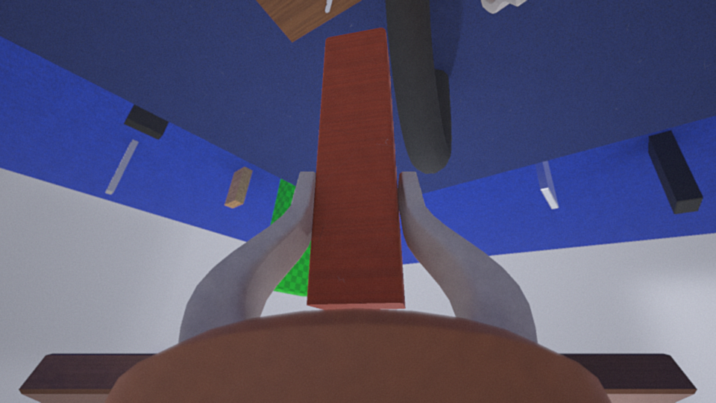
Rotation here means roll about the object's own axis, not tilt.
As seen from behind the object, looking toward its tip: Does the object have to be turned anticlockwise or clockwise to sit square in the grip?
clockwise

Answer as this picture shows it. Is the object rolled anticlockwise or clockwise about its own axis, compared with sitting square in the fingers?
anticlockwise

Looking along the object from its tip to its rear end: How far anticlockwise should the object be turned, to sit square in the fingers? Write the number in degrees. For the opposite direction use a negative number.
+11
